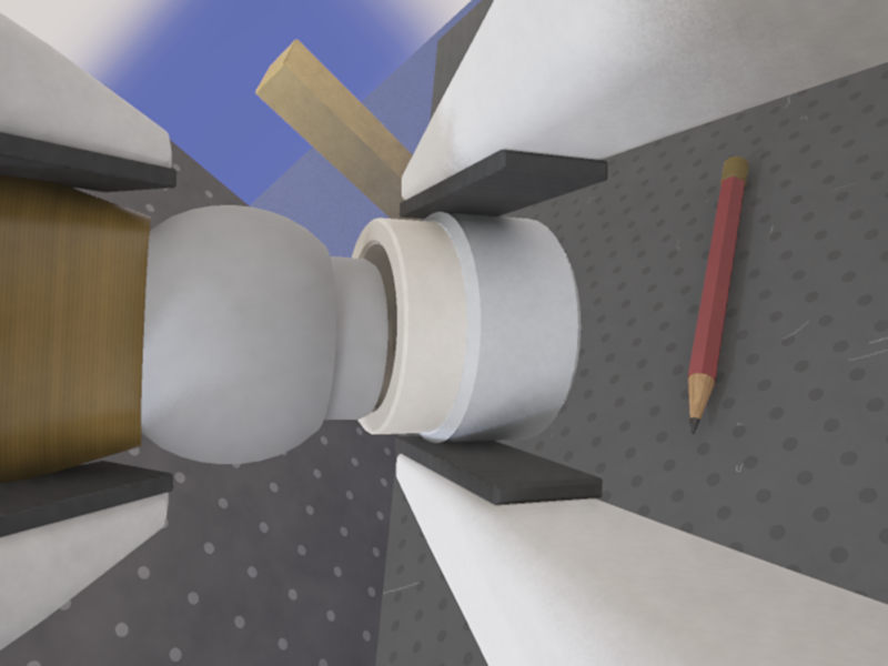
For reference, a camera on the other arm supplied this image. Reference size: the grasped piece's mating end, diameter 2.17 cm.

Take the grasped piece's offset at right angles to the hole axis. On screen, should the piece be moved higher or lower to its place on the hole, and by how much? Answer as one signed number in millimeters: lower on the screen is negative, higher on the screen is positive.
+1.8 mm
